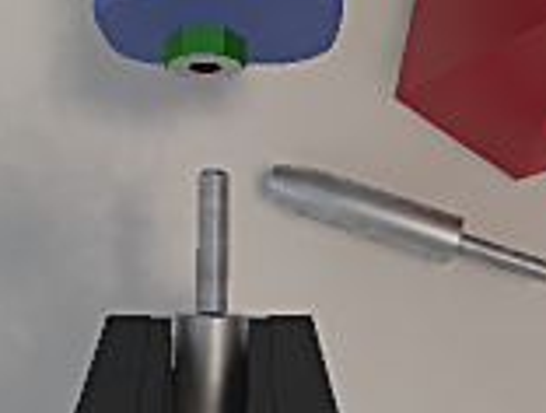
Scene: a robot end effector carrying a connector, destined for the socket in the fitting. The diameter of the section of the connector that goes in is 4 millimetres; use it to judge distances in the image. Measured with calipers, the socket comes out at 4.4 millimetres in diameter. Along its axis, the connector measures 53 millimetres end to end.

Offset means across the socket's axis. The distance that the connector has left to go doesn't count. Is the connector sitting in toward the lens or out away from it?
in
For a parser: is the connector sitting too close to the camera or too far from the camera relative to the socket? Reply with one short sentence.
It is too close to the camera.
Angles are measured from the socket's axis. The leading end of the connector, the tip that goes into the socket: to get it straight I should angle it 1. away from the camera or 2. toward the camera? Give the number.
1
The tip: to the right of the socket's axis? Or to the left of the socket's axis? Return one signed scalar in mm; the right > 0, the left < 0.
+1.3
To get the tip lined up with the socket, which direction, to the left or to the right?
left
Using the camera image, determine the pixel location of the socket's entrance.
[205, 67]
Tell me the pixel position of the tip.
[214, 171]
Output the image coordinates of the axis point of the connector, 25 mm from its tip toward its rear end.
[210, 371]
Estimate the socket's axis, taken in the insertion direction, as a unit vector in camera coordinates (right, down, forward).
[0.01, -0.99, 0.11]
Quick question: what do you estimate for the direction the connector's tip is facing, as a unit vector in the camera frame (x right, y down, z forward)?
[0.02, -1.00, 0.02]
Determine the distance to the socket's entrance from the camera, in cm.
10.6 cm
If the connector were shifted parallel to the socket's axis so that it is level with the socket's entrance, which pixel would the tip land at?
[214, 60]
